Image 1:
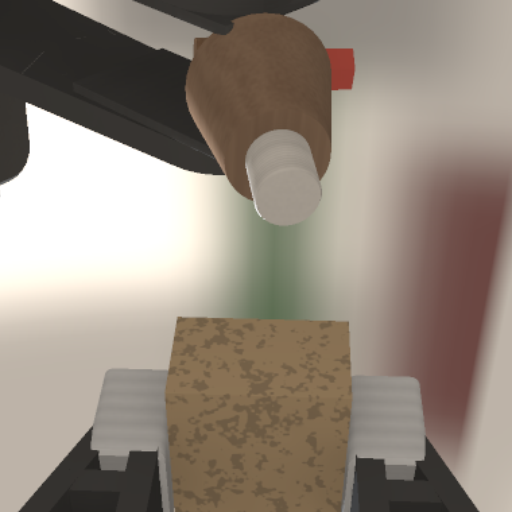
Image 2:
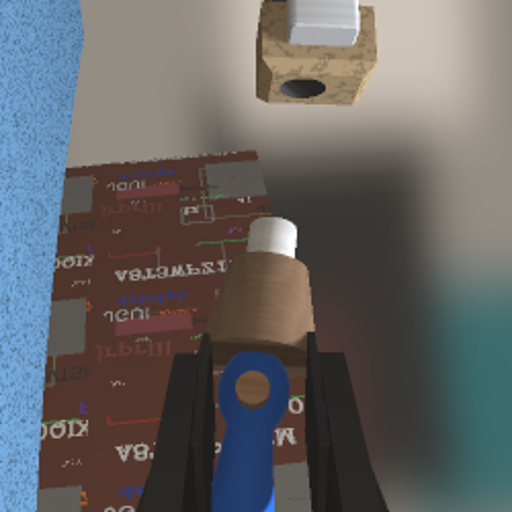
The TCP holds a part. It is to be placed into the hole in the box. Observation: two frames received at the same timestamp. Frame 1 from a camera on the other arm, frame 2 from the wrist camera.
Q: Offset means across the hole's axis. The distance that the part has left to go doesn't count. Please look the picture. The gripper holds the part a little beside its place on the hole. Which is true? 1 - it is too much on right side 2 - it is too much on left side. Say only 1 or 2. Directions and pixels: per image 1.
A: 1
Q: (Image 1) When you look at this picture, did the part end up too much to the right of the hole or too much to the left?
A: right
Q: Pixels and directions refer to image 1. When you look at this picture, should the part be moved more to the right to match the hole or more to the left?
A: left
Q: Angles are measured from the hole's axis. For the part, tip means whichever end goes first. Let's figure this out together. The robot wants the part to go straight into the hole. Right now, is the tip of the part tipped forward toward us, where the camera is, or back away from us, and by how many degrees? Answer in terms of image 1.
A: Back away from us, 8 degrees.
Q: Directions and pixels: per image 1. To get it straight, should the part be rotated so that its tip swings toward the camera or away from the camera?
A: Toward the camera
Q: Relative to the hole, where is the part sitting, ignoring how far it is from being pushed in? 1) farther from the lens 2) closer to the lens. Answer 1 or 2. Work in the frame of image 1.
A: 2
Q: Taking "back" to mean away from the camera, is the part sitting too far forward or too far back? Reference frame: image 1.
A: too far forward
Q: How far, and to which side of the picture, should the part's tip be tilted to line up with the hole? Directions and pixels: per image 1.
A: 11° to the left
